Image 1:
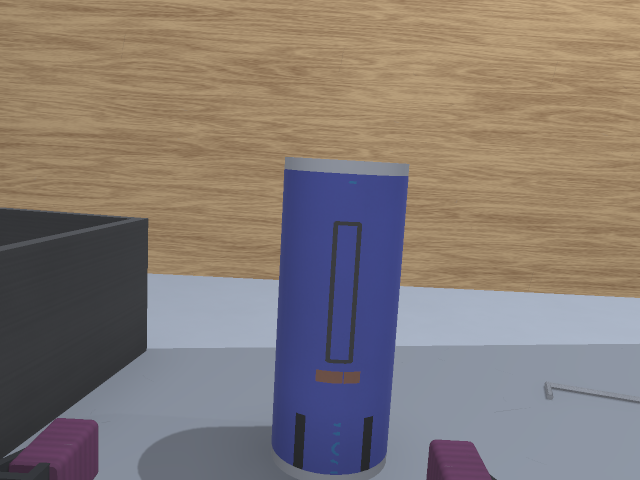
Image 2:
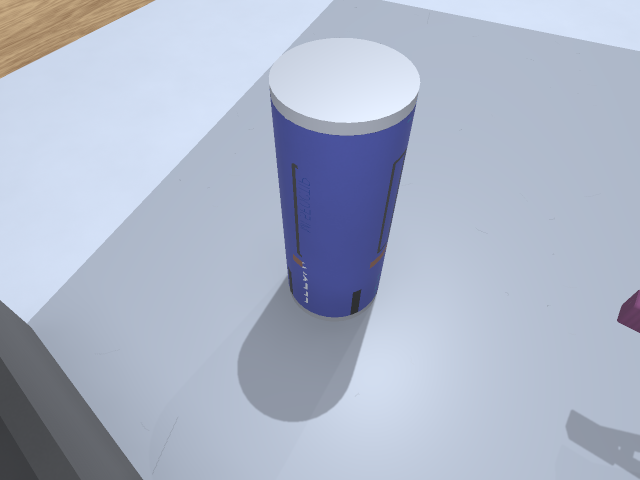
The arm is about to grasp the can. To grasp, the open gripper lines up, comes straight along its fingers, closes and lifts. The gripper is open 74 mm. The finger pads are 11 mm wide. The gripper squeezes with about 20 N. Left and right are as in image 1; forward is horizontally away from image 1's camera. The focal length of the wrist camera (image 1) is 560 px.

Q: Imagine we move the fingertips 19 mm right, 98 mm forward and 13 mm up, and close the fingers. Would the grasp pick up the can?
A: No

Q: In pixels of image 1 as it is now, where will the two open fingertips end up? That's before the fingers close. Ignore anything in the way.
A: (244, 292) and (431, 303)
